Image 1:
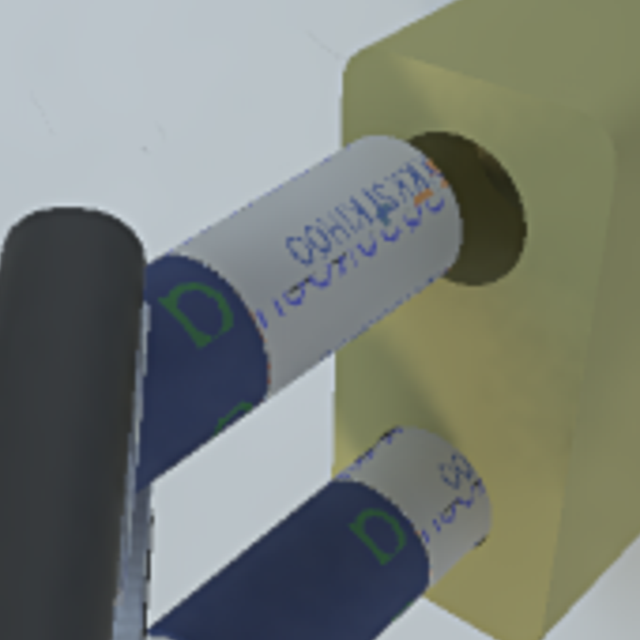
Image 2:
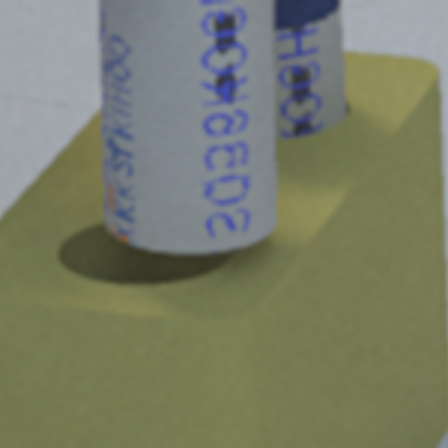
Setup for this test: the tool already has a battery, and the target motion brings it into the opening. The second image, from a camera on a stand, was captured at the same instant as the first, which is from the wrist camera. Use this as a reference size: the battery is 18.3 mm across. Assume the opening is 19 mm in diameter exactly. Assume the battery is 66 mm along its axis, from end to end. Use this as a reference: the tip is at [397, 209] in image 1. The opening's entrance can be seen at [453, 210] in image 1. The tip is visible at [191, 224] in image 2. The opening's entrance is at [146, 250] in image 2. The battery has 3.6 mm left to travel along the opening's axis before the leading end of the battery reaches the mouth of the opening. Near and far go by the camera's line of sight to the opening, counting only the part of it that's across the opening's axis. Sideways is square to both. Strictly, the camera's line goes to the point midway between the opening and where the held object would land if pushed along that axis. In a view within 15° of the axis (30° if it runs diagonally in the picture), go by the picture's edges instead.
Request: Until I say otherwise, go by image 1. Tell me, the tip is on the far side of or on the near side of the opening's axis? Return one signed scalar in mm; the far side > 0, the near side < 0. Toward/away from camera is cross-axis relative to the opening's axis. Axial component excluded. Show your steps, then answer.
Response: Image 1: tip at [397, 209], opening at [453, 210]
Image 2: tip at [191, 224], opening at [146, 250]
Let g be the gap along the axis, d the offset away from image 1's camera, and s the offset downward in image 1
s ≈ -3.6 mm
In image 1 it looks 5.1 mm out along the axis: 0.68 g + 0.74 d + 0.01 s = 5.1
In image 2 it looks 4.9 mm across the axis (right is positive): 0.9 d - 0.44 s = 4.9
Solving: g = 3.5 mm, d = 3.7 mm
So: 3.7
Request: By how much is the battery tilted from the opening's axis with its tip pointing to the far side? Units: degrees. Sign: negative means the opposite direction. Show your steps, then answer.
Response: If it were straight, the battery would be seen about 45° from end-on
It's seen about 47° from end-on
Its back end leans 47 - 45 = 2° to the far side, so its tip points to the near side
So: -2
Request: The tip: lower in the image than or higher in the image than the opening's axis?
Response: Higher
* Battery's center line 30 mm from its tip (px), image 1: [215, 327]
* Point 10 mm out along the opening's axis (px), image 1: [400, 245]
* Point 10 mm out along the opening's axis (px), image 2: [141, 165]
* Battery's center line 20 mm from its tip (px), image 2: [186, 50]
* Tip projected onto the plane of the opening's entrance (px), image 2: [192, 254]
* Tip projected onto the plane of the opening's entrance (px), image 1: [415, 197]
